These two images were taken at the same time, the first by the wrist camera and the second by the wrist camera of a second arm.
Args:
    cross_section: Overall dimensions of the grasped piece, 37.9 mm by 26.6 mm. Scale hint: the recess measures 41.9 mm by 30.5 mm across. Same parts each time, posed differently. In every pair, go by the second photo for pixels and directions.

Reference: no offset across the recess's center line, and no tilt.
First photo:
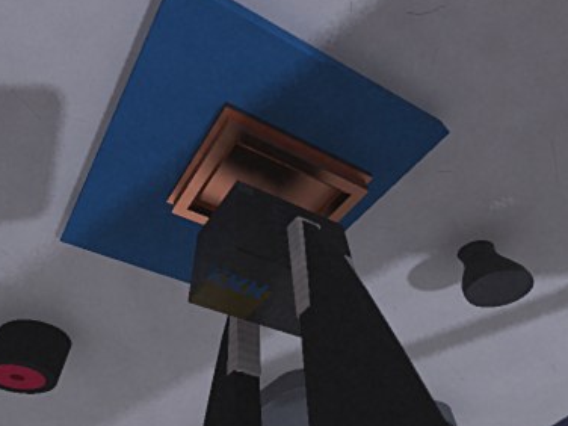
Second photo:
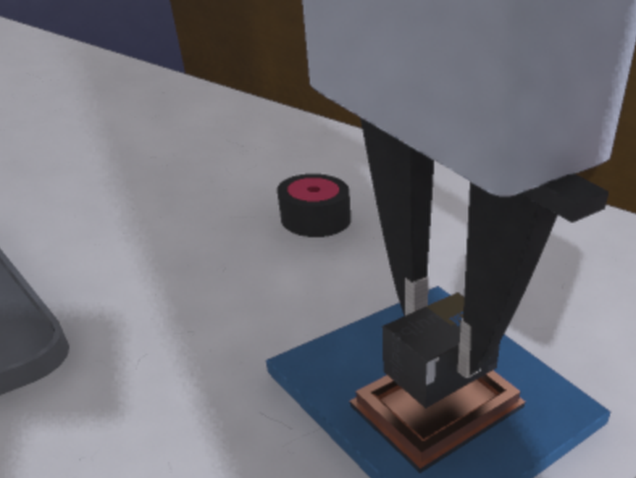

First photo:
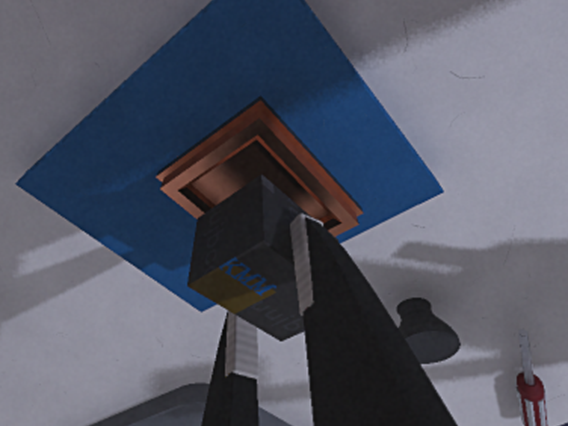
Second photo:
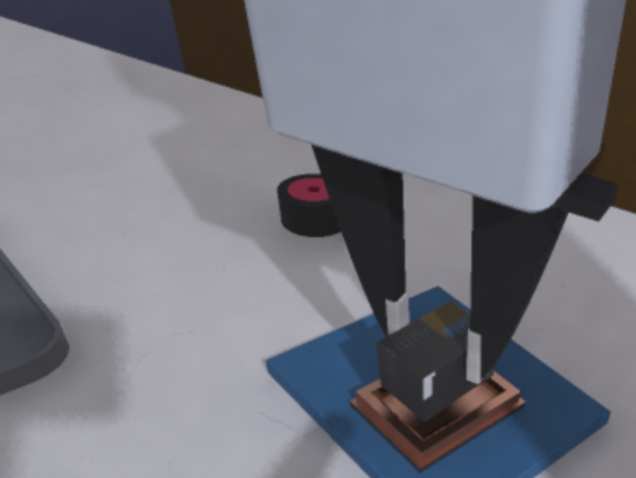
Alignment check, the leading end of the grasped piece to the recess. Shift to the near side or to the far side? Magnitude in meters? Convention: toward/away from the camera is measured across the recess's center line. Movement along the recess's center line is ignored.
0.0027 m to the far side

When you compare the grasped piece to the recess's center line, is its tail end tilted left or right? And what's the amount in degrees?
2° left

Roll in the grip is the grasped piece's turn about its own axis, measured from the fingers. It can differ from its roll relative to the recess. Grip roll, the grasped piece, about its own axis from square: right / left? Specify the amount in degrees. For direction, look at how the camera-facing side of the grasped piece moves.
18° left
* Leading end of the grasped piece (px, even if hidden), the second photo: [438, 380]
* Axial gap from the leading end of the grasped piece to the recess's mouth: 0.0085 m

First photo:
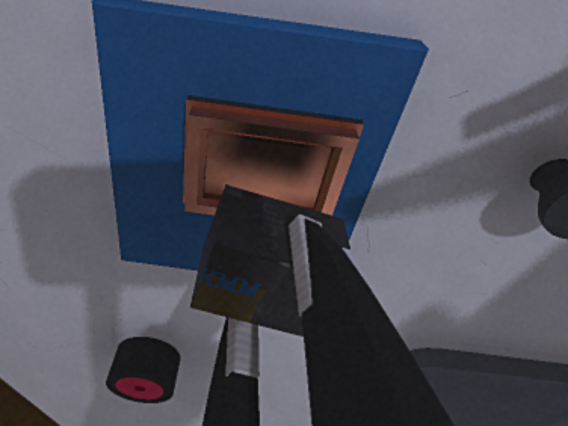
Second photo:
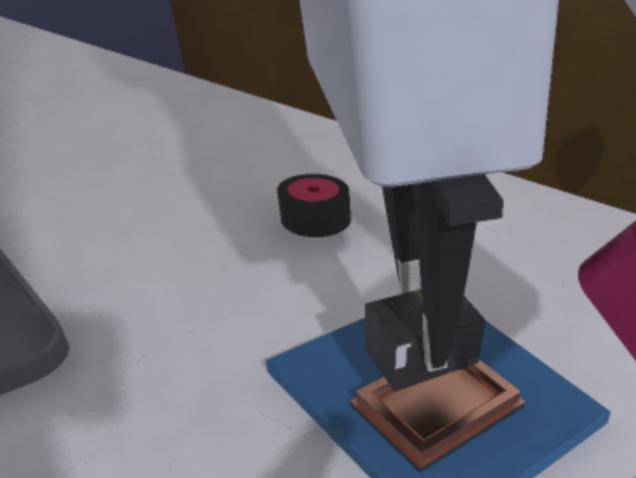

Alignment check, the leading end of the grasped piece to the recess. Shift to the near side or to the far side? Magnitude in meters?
0.0032 m to the near side

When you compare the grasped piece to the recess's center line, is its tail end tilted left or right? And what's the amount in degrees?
3° right

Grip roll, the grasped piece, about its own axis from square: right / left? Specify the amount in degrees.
12° right
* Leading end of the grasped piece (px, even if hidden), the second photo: [421, 356]
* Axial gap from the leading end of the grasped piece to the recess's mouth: 0.0161 m
